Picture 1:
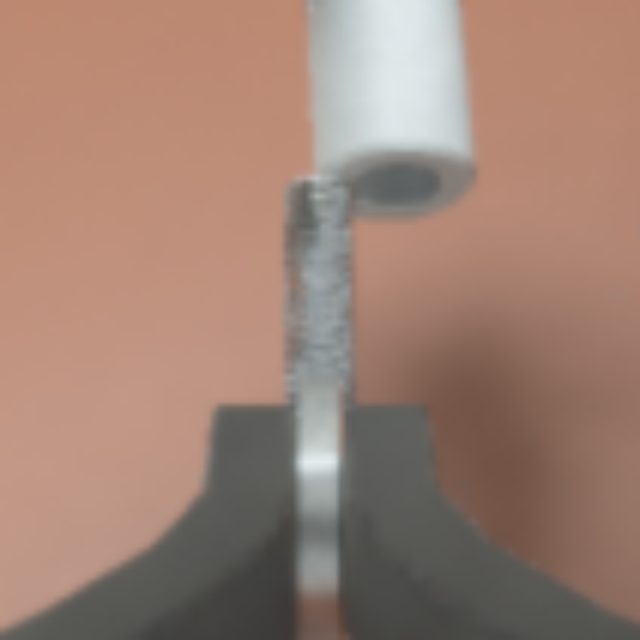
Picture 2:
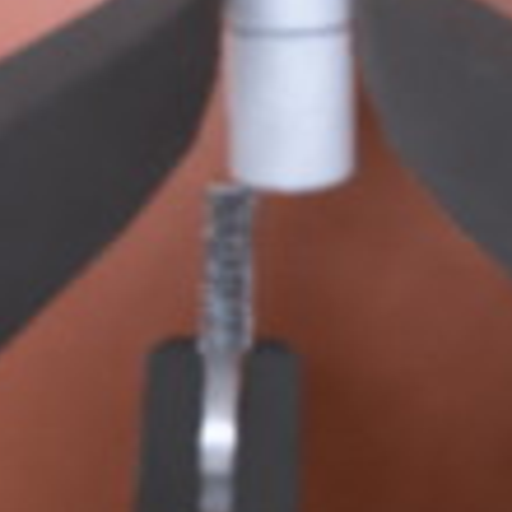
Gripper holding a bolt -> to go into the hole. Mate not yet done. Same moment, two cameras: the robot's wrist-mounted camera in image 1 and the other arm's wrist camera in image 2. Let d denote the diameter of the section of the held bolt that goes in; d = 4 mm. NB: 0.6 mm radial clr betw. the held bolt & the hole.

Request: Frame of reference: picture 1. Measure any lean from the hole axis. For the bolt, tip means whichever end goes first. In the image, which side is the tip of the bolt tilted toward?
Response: Right

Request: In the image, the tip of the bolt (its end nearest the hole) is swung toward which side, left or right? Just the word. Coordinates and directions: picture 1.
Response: right

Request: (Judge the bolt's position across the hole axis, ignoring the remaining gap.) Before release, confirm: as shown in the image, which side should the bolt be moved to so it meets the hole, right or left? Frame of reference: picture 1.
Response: Right
